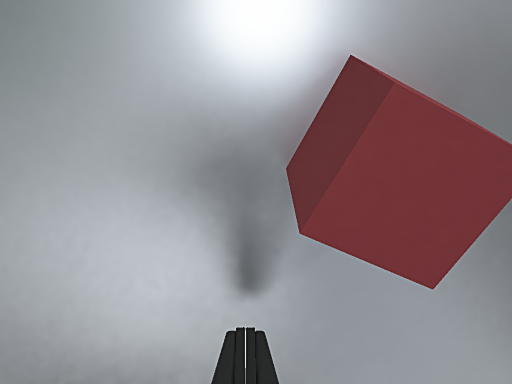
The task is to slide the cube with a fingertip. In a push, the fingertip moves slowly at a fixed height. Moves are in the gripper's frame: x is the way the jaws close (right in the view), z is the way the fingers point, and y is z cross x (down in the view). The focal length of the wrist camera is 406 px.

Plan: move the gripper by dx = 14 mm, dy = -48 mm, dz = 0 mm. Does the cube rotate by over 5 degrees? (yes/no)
yes
